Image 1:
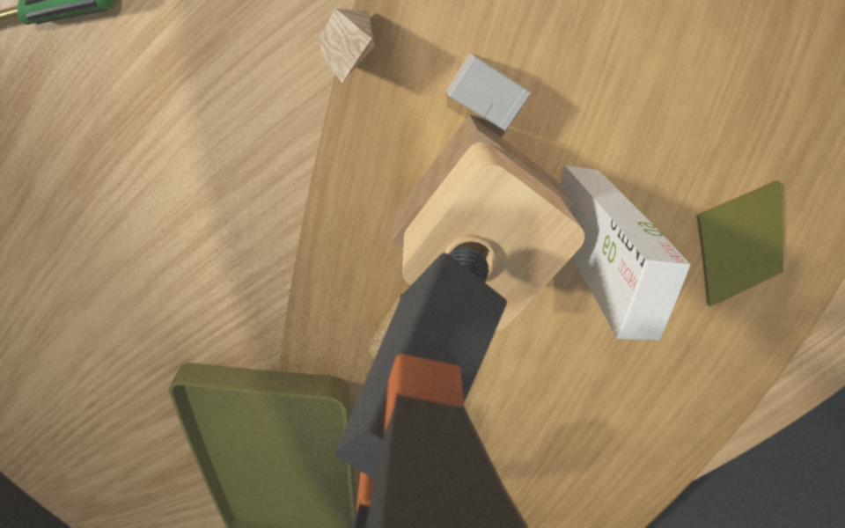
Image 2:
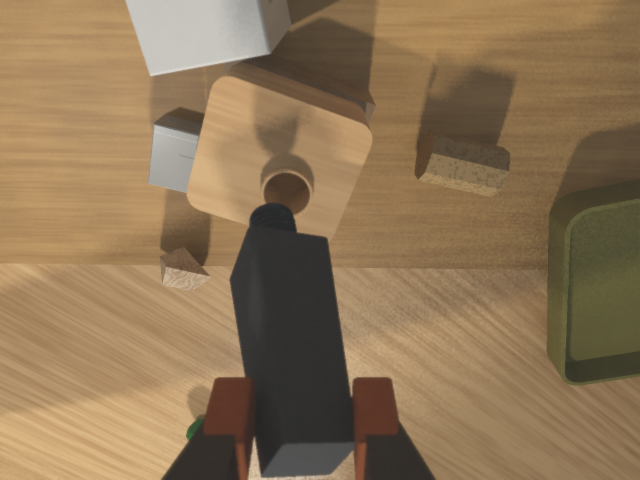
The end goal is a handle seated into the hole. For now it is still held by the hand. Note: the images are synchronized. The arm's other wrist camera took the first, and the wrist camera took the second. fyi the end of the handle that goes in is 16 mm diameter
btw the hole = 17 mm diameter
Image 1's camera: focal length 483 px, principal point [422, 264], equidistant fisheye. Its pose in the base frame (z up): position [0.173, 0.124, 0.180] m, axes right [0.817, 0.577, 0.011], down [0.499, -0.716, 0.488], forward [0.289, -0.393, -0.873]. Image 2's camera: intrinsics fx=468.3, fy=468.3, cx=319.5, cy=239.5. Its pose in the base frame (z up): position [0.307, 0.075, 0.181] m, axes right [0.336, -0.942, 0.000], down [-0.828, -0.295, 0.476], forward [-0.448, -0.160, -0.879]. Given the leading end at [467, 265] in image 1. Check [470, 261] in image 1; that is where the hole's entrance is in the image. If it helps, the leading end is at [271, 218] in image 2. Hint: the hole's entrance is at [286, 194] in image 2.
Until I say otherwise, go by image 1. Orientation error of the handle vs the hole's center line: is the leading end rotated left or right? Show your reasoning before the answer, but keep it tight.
Leading end at [467, 265]
30 mm back along its center line: [444, 320]
If it were straight, that would be at [476, 315]
The difference has a component of 33.0 px left
At about 3.38 px/mm, that's 33.0 / 3.38 = 9.8 mm
Its rear end leans asin(9.8 / 30) = 19° that way, so its leading end points right
=> right
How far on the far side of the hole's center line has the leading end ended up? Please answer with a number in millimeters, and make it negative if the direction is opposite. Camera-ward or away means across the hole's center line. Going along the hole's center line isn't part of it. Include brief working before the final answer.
Image 1: leading end at [467, 265], hole at [470, 261]
Image 2: leading end at [271, 218], hole at [286, 194]
Let g be the gap along the axis, d the offset away from image 1's camera, and s the offset to the right in image 1
s ≈ -1.3 mm
In image 1 it looks 1.0 mm out along the axis: 0.49 g + 0.87 d + 0.01 s = 1.0
In image 2 it looks 9.1 mm out along the axis: 0.39 g - 0.57 d - 0.72 s = 9.1
Solving: g = 12.4 mm, d = -5.8 mm
=> -5.8
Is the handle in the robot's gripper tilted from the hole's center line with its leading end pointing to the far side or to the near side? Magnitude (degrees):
near side, 2°
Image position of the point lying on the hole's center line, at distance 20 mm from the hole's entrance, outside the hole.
[475, 290]
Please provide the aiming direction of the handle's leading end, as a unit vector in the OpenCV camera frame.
[0.30, -0.54, 0.78]
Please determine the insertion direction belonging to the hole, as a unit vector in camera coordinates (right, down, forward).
[-0.01, -0.49, 0.87]
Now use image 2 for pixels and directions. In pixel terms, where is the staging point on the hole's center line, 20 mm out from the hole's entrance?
[282, 218]
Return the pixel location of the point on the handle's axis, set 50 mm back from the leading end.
[290, 340]
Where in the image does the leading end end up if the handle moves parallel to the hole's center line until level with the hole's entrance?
[274, 204]
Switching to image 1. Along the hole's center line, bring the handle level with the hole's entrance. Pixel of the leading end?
[464, 248]
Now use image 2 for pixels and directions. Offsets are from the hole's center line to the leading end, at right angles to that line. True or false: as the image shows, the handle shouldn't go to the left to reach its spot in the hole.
True
